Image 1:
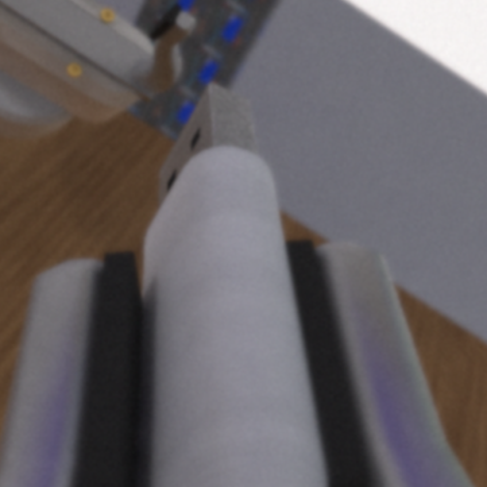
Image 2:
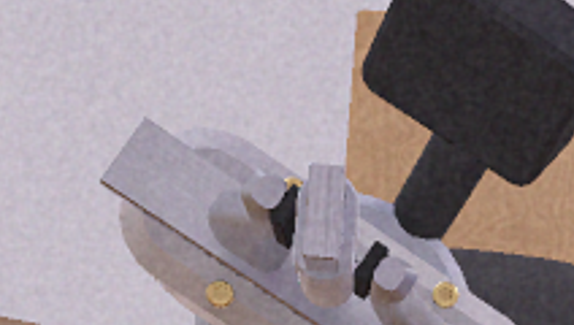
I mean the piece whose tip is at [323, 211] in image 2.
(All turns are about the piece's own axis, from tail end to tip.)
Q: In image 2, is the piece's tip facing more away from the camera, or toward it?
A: Toward
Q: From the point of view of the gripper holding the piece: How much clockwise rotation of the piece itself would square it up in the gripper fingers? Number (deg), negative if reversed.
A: -29.3
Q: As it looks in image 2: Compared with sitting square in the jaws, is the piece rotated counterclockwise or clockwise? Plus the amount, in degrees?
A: Counterclockwise, 29.3°
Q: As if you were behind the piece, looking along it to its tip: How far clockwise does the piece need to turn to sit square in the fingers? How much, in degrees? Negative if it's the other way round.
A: -29.3
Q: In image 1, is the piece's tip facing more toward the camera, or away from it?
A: Away
